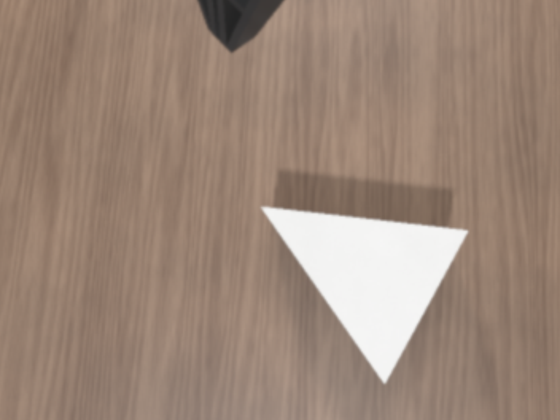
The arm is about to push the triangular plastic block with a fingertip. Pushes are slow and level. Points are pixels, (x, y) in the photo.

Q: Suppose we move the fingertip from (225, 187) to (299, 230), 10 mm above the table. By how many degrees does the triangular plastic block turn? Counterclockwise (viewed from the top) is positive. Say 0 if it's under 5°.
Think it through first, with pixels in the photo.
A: In the photo, it goes mostly right.
The center of mass is at (367, 272).
The push's line passes through the center of mass.
Pushing right, through the center of mass, slides it with almost no turn.
Answer: 0
